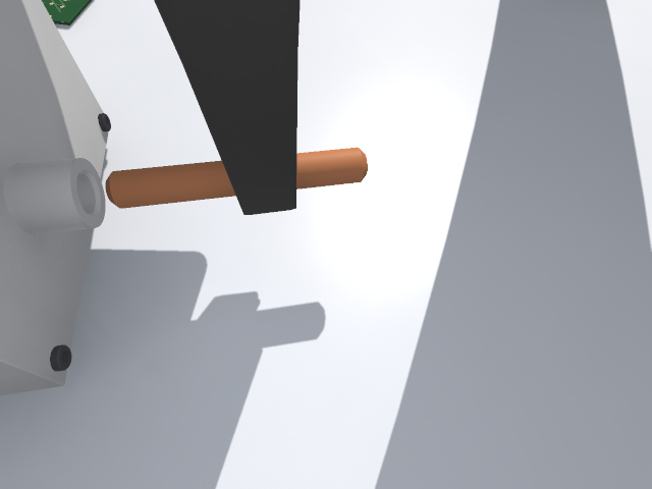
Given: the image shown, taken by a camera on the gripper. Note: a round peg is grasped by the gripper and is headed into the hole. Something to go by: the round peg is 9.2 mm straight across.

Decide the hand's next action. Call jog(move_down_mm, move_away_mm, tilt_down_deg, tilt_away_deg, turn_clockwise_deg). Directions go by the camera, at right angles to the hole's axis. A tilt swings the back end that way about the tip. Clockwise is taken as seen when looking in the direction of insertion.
jog(0.2, 0.1, 0, 0, 0)
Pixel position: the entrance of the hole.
(89, 193)
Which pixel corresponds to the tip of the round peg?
(110, 190)
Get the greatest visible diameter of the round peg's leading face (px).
25
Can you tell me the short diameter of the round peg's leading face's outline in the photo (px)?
9
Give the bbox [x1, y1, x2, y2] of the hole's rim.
[78, 172, 99, 213]
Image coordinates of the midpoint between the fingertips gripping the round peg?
(267, 186)
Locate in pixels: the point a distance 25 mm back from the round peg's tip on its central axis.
(214, 179)
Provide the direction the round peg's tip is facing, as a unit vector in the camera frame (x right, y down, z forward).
[-0.98, 0.13, -0.13]
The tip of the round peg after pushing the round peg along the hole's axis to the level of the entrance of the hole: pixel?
(89, 192)
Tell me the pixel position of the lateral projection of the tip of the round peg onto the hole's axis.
(111, 191)
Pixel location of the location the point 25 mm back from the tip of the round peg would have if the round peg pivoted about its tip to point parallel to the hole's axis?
(214, 180)
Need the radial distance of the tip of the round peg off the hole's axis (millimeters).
0.2
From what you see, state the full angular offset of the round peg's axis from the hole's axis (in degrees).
1
